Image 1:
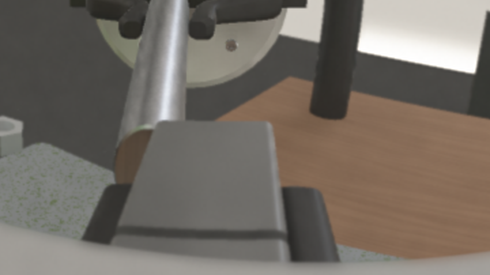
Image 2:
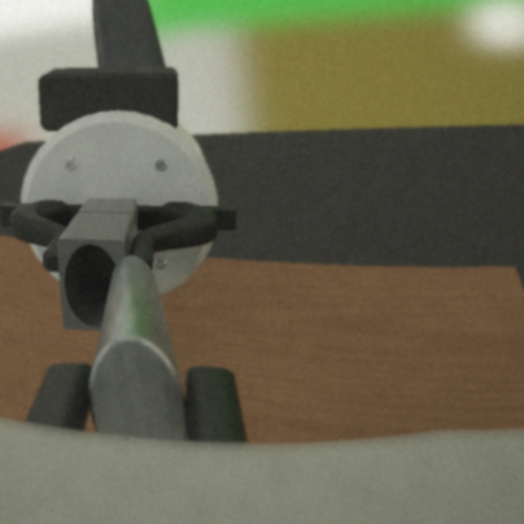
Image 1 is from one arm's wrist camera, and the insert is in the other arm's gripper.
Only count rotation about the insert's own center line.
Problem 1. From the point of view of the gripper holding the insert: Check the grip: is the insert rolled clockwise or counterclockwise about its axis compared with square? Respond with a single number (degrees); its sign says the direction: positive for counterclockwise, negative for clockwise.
9
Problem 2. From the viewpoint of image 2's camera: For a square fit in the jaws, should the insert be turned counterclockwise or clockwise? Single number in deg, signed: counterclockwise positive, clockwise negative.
-9
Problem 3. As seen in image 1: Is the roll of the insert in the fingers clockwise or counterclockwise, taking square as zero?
clockwise
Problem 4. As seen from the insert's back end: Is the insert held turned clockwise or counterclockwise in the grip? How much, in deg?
counterclockwise, 9°
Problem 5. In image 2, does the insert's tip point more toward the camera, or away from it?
away
